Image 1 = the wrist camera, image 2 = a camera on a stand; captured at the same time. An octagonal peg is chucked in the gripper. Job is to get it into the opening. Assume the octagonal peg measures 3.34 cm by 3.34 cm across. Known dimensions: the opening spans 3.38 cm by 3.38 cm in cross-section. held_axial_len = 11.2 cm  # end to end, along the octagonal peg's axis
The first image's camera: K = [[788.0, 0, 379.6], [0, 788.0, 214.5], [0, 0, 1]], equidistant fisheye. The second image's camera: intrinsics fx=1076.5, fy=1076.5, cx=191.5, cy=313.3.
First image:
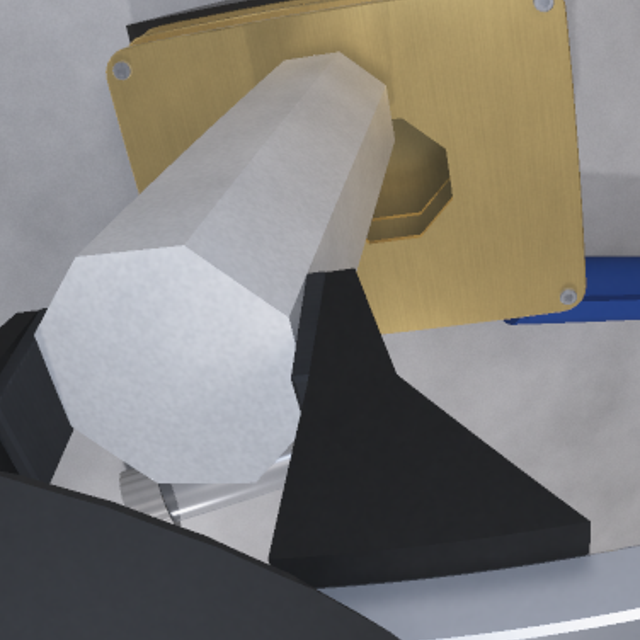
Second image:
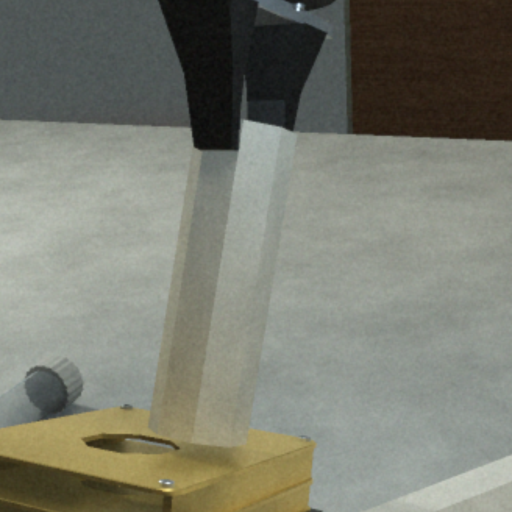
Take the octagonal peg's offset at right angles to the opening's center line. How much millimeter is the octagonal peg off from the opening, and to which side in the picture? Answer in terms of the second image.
23.5 mm to the right
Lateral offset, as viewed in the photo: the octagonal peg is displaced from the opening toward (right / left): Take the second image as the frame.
Right
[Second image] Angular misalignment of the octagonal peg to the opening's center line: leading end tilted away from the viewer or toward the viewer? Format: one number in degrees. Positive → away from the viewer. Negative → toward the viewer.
-1
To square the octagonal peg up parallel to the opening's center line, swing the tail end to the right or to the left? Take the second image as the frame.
left
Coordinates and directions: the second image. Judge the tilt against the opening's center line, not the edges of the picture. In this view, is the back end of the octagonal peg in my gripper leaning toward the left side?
No
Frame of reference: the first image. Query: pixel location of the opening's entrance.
(384, 183)
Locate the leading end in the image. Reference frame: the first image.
(323, 121)
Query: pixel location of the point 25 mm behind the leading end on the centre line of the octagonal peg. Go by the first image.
(304, 152)
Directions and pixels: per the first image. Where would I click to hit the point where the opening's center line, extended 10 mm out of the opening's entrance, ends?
(383, 198)
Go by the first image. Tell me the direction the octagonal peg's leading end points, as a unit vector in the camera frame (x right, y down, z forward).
[0.10, -0.38, 0.92]
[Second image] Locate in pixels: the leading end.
(196, 435)
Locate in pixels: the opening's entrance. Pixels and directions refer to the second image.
(130, 443)
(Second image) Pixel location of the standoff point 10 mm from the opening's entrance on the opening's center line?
(132, 416)
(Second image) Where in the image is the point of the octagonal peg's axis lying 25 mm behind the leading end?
(207, 367)
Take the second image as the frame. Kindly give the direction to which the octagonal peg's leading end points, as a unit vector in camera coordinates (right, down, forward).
[-0.16, 0.99, 0.05]
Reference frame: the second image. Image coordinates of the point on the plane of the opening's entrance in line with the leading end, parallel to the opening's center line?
(195, 448)
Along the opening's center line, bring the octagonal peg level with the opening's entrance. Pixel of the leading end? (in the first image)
(325, 115)
